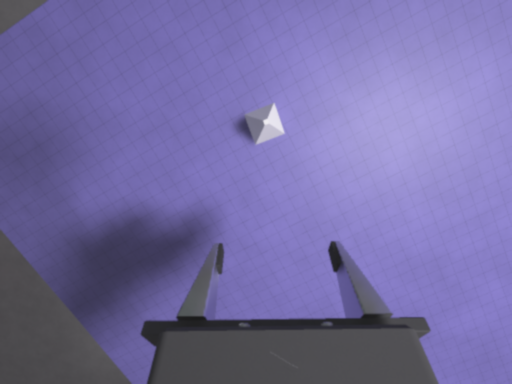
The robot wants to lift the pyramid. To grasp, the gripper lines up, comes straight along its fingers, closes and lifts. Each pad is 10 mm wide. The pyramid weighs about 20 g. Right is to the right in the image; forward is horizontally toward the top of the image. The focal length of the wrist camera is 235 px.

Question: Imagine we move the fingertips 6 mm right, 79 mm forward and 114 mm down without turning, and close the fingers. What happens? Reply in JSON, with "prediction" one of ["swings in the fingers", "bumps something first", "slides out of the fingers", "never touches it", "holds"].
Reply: {"prediction": "holds"}

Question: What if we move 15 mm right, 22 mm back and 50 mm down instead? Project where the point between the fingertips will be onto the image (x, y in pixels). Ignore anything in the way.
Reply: [289, 242]

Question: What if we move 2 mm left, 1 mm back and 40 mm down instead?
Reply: [269, 223]

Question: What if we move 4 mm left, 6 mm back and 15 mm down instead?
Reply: [268, 244]

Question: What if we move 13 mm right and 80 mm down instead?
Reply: [283, 206]
